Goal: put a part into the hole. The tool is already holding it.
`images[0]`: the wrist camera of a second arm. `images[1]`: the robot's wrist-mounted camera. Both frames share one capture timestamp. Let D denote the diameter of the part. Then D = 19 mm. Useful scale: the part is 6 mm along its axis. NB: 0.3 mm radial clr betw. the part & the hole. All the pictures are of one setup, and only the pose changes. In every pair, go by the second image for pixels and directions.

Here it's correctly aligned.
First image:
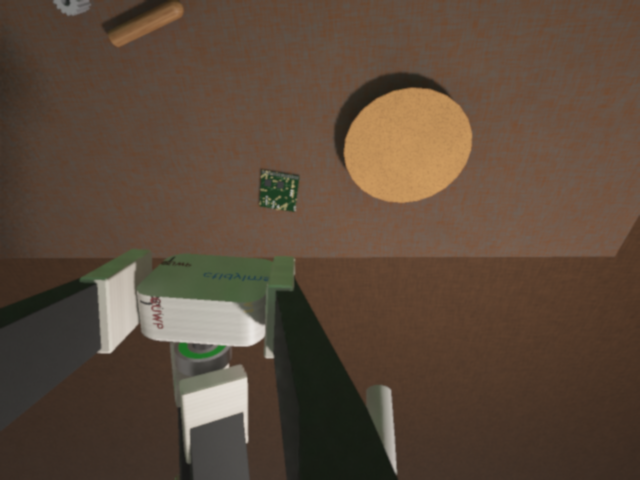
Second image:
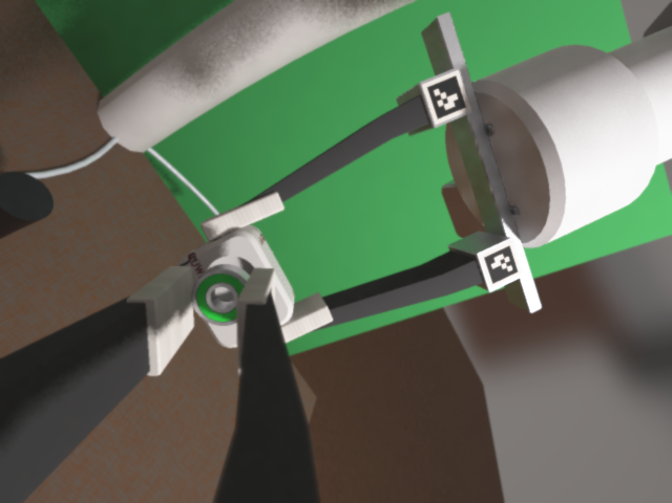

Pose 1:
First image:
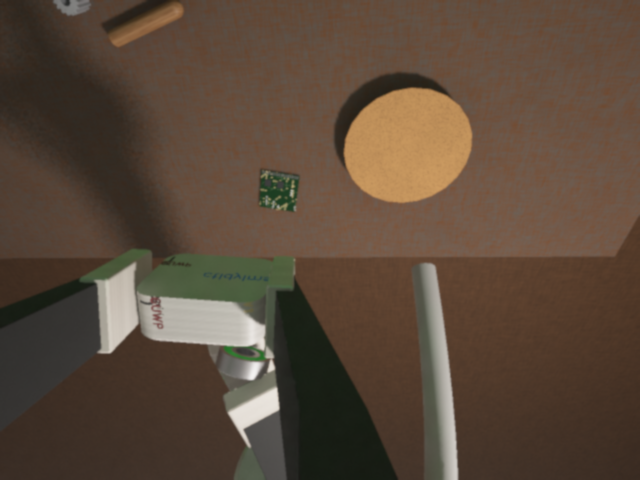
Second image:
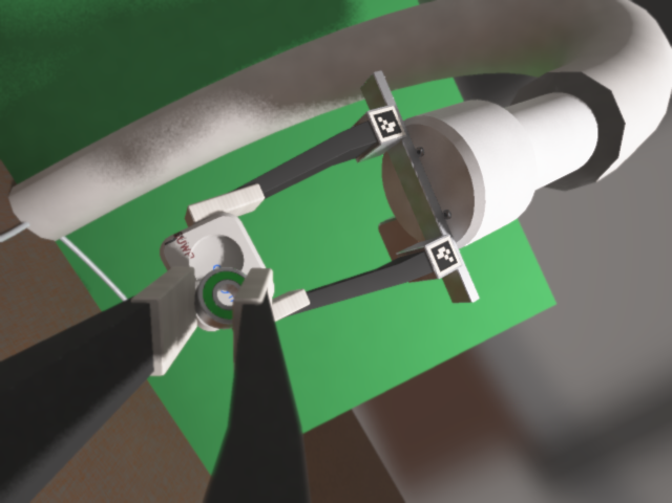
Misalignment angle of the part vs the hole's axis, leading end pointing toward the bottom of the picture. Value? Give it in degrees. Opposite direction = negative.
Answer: 20
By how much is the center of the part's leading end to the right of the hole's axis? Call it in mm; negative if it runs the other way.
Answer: 2.4
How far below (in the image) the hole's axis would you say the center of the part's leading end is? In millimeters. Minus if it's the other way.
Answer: 14.3
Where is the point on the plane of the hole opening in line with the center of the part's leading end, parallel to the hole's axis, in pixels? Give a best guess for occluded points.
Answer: (222, 299)
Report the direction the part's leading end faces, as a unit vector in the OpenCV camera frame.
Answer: [-0.48, 0.43, 0.76]

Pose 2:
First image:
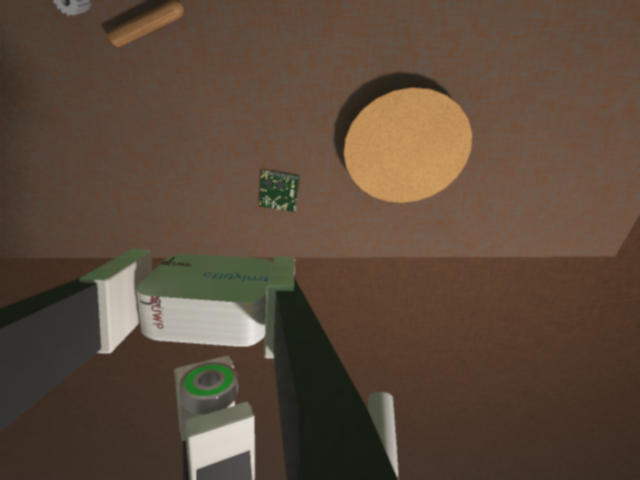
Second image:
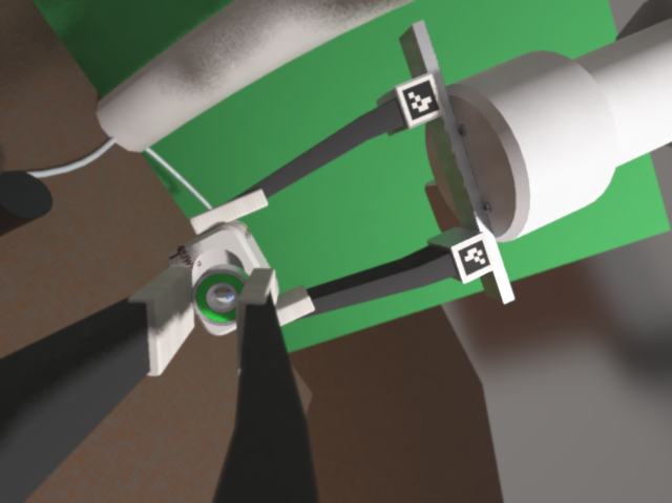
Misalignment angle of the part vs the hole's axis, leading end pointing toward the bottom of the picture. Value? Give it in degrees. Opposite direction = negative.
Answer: 1
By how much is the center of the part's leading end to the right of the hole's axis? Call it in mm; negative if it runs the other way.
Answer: 6.6
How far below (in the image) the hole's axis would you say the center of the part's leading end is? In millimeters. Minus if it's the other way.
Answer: 0.6
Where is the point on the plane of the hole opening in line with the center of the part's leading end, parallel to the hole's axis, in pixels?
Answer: (236, 274)
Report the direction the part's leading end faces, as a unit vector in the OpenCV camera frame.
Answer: [-0.10, -0.19, 0.98]
